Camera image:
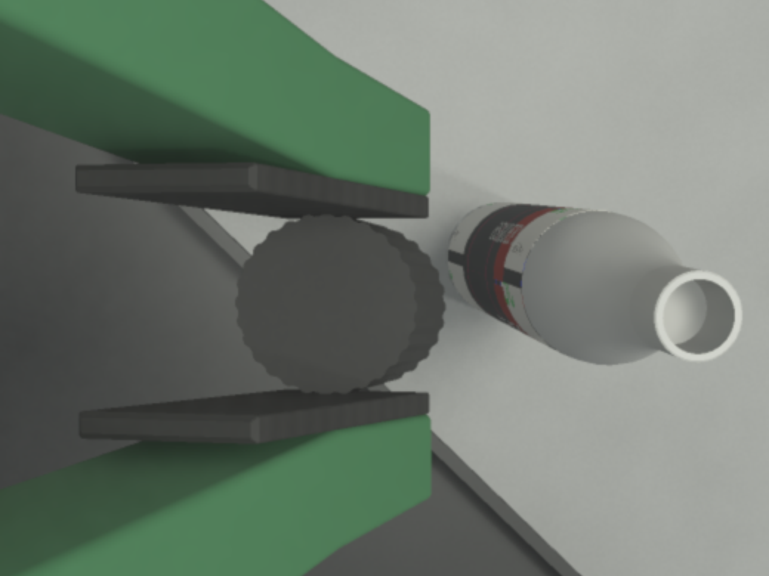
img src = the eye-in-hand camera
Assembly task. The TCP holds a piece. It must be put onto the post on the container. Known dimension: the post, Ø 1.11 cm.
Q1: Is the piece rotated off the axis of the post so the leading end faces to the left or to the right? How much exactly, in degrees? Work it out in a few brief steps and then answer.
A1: Leading end at [364, 305]
10 mm back along its center line: [343, 304]
If it were straight, that would be at [373, 312]
The difference has a component of 28.8 px to the left
At about 9.98 px/mm, that's 28.8 / 9.98 = 2.9 mm
Its rear end leans asin(2.9 / 10) = 17° that way, so its leading end points to the right
Answer: 17° right

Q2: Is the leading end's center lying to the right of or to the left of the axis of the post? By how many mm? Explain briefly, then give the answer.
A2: Leading end at [364, 305], post at [699, 316]
Gap along the axis ≈ 4.0 mm
Pushed straight on, it lands at [361, 302]
Its miss has a component of 336.8 px to the left
Scale that way ≈ 8.53 px/mm
Offset = 336.8 / 8.53 = 39.5 mm
Answer: 39.5 mm left

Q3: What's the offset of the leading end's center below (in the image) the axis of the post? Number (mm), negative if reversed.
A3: -2.7

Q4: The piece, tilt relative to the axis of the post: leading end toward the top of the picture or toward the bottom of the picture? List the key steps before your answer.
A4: Leading end at [364, 305]
10 mm back along its center line: [343, 304]
If it were straight, that would be at [373, 312]
The difference has a component of 8.4 px toward the top of the picture
At about 9.72 px/mm, that's 8.4 / 9.72 = 0.9 mm
Its rear end leans asin(0.9 / 10) = 5° that way, so its leading end points toward the bottom of the picture
Answer: down
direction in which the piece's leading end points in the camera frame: [-0.02, -0.06, 1.00]
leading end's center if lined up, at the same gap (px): [709, 319]
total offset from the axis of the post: 39.6 mm
